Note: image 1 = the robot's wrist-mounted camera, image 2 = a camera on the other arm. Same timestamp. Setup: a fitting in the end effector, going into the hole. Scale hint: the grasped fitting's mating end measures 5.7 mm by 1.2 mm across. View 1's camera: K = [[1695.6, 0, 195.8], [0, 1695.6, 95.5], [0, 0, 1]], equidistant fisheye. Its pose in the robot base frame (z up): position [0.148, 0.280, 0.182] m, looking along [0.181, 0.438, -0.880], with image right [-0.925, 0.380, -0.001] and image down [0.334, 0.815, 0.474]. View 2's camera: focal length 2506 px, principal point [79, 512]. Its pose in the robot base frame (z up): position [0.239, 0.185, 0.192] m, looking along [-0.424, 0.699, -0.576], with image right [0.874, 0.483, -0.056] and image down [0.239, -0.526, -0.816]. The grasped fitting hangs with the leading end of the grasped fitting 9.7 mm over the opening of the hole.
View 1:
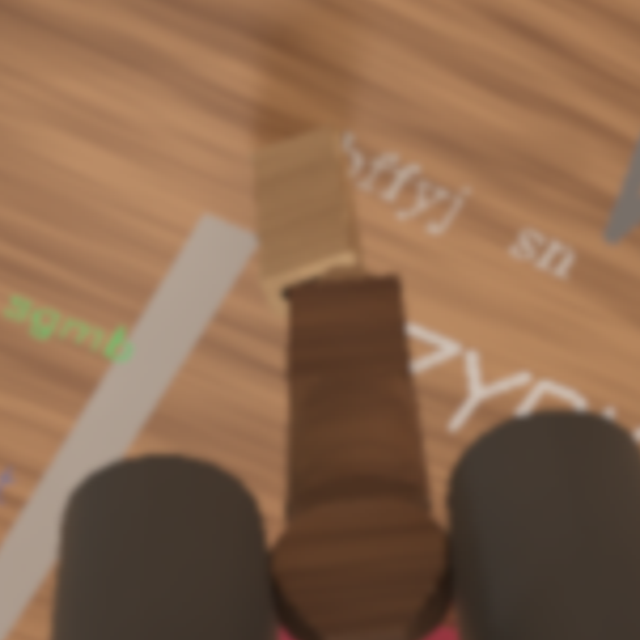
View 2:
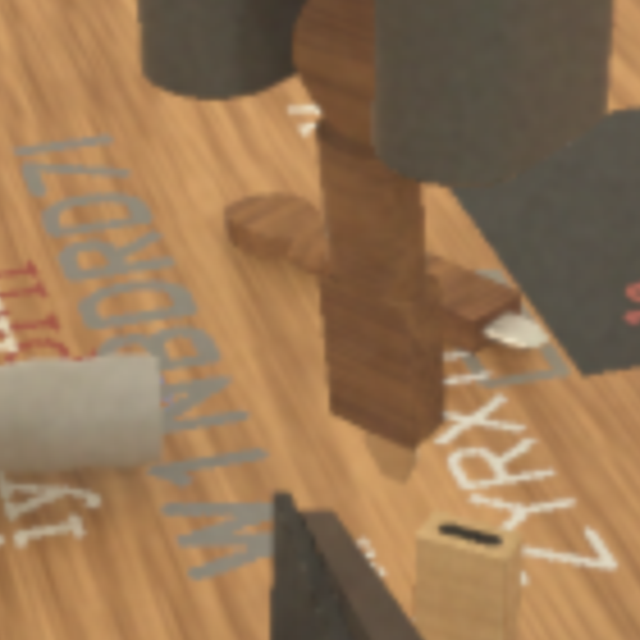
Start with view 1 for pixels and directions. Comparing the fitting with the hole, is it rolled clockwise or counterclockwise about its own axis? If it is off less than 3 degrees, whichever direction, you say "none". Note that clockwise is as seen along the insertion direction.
Clockwise

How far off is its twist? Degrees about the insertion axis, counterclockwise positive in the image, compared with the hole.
-14

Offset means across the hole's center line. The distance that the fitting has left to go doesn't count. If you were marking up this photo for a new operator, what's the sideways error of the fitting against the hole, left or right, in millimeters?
Right, 2.9 mm

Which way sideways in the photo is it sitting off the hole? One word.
right

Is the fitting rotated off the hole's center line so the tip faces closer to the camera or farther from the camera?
Farther

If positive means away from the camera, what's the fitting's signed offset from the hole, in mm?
-8.3 mm
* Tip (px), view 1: [344, 267]
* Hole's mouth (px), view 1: [313, 285]
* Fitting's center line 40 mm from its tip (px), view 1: [359, 532]
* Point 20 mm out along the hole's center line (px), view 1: [327, 421]
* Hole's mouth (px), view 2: [470, 534]
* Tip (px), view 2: [392, 477]
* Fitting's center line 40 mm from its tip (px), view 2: [365, 111]
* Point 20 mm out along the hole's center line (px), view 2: [477, 353]
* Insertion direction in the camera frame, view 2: [0.06, 0.82, 0.58]
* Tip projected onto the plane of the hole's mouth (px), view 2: [391, 563]
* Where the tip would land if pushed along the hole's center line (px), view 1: [336, 207]
